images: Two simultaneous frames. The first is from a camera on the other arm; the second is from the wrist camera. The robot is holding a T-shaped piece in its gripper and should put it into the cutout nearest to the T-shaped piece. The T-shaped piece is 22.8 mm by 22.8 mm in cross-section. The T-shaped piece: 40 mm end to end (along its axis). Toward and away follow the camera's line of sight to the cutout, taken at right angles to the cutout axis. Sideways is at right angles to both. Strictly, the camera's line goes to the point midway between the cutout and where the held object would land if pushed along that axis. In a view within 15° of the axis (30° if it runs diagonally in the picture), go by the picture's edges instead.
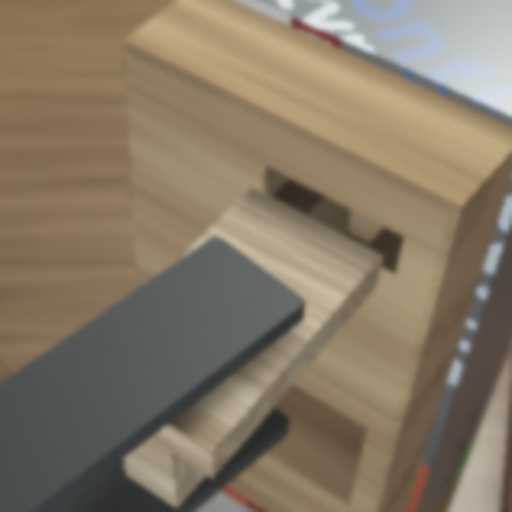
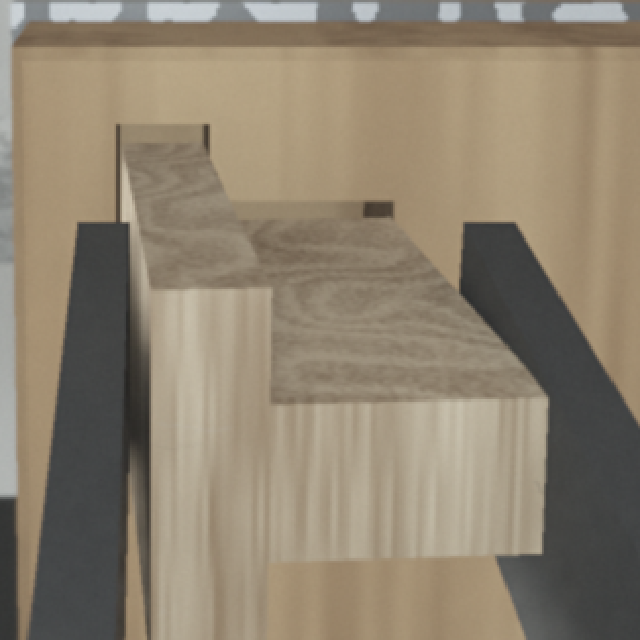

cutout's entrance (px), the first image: (324, 256)
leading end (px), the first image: (310, 271)
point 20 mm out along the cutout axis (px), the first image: (249, 335)
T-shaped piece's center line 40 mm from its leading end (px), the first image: (147, 451)
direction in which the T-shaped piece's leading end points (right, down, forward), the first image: [0.60, -0.67, 0.44]
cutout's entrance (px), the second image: (254, 260)
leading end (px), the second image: (257, 273)
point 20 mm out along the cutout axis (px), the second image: (274, 338)
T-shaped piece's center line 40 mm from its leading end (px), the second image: (351, 480)
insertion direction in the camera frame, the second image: [0.00, -0.14, 0.99]
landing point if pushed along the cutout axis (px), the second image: (253, 260)
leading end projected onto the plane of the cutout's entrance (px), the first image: (324, 256)
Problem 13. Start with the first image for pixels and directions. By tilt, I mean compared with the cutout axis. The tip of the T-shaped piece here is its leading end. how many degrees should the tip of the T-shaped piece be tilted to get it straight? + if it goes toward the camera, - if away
-3°
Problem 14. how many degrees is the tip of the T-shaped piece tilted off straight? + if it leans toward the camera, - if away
+3°
